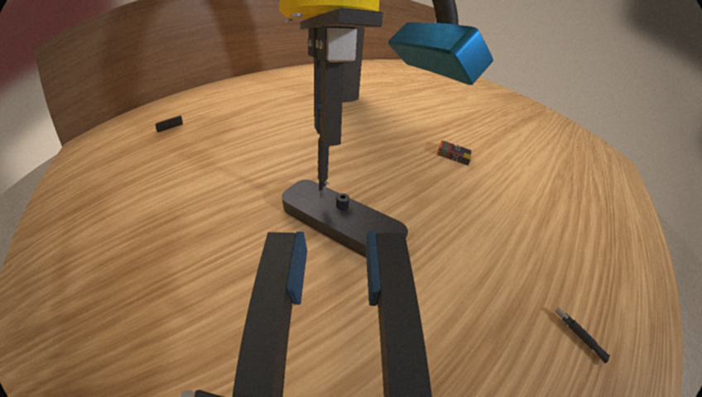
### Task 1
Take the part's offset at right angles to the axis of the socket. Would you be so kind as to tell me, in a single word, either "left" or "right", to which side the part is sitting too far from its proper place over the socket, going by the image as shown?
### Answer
left
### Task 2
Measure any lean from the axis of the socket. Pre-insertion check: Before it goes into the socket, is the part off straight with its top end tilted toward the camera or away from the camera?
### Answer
Its top end is tilted 8° toward the camera.
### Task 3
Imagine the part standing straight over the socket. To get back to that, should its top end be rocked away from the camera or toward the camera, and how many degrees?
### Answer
Away from the camera, 8 degrees.
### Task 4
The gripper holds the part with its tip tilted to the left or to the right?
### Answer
The tip is tilted to the left.
